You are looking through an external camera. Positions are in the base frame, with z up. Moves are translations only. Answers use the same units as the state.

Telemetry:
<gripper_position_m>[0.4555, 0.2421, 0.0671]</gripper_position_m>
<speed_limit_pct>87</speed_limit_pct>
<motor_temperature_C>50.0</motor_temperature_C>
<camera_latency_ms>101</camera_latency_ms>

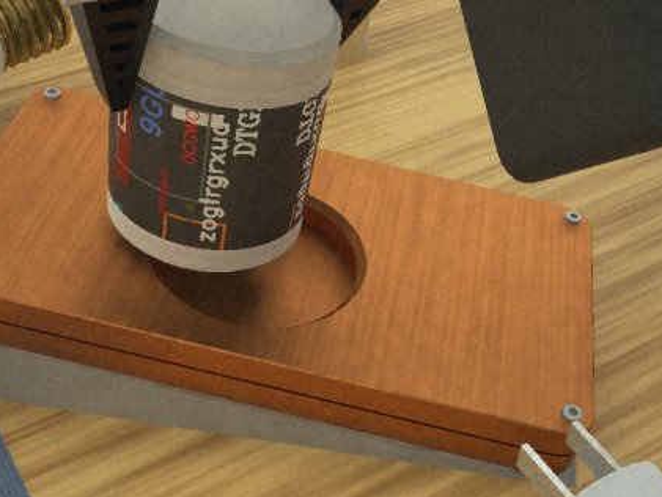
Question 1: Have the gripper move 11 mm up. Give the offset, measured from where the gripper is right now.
[0.0000, 0.0000, 0.0110]

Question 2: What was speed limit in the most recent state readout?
87%
